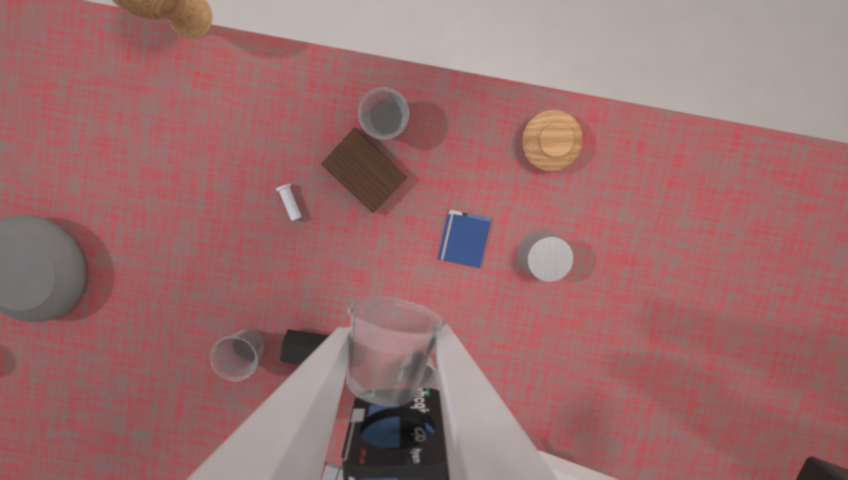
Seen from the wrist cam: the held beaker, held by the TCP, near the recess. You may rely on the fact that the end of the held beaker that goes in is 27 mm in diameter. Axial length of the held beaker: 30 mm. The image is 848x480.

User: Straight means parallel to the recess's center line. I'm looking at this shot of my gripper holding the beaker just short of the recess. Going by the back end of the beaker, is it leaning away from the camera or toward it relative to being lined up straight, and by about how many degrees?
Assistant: Toward the camera, 2.1°

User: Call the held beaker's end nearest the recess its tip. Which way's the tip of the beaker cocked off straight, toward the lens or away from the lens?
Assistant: Away

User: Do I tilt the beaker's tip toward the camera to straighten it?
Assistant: Yes.

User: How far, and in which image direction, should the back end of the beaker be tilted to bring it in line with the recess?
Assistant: 13.1° to the left

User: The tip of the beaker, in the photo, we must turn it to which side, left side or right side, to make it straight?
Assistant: right

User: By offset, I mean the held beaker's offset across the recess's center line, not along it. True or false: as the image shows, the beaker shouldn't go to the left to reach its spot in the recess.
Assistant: True

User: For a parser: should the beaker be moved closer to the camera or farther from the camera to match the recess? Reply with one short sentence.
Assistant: It should be moved farther from the camera.

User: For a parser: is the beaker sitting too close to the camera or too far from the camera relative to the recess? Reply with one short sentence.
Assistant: It is too close to the camera.

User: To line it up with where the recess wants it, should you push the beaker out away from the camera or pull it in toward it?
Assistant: Push out
